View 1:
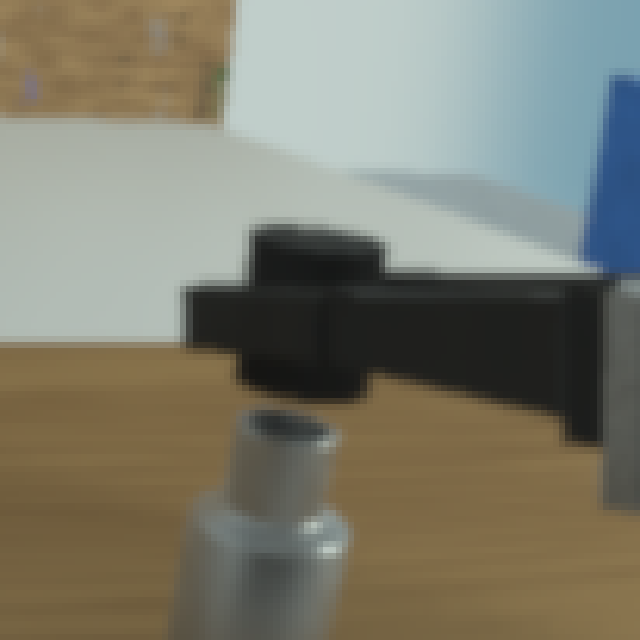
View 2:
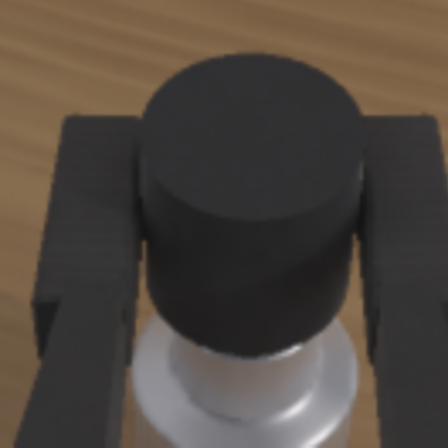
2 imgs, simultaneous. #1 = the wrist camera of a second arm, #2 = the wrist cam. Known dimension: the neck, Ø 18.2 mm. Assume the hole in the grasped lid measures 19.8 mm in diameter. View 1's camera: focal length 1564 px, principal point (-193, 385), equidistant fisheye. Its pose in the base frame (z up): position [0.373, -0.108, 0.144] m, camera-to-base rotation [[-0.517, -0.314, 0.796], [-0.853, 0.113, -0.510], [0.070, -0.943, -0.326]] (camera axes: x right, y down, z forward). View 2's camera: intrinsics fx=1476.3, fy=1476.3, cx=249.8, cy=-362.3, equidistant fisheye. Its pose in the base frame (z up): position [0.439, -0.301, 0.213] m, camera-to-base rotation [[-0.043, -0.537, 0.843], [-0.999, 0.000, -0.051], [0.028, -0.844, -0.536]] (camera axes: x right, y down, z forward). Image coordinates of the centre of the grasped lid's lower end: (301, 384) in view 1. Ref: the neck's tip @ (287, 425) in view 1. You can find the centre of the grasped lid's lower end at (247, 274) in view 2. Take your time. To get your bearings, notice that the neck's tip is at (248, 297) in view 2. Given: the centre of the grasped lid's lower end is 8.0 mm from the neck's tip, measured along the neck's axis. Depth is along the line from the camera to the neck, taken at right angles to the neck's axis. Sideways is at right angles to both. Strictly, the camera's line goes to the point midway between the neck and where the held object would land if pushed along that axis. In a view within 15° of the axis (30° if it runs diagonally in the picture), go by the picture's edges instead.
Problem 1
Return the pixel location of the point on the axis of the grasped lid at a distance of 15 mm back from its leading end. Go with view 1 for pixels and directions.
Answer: (312, 298)
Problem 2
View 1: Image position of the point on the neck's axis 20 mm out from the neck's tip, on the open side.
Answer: (306, 313)
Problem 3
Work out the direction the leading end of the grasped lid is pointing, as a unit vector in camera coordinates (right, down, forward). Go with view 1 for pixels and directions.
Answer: [-0.04, 0.96, 0.28]
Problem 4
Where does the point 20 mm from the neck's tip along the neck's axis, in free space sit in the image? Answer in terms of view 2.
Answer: (253, 202)
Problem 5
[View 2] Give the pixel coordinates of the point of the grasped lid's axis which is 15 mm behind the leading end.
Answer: (250, 193)
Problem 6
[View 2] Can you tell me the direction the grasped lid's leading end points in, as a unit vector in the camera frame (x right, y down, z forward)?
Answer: [-0.03, 0.87, 0.49]
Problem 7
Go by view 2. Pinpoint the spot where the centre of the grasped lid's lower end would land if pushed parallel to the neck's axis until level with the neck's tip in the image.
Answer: (245, 309)
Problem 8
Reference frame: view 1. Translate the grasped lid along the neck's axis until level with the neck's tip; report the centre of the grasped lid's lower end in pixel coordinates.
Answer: (293, 429)
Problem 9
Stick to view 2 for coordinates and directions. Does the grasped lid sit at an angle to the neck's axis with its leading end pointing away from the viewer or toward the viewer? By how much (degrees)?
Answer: 3 degrees toward
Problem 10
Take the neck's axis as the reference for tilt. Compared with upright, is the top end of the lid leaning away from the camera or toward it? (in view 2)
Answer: away
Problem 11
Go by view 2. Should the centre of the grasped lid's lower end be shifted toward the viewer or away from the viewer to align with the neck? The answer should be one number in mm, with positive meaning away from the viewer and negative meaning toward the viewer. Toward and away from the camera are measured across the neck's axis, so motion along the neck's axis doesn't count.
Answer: 1.8
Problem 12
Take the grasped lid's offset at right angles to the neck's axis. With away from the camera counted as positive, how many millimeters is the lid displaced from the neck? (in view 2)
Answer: -1.8 mm
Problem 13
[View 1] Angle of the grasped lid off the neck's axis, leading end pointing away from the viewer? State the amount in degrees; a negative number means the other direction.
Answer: -2
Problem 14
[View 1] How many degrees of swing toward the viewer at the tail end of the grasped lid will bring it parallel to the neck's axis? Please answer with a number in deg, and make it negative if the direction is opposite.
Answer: 2
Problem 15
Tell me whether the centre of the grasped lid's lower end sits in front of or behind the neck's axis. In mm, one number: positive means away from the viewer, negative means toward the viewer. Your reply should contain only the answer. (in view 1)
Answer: -1.4
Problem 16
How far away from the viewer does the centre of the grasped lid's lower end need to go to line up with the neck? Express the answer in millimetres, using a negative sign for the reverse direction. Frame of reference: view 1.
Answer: 1.4
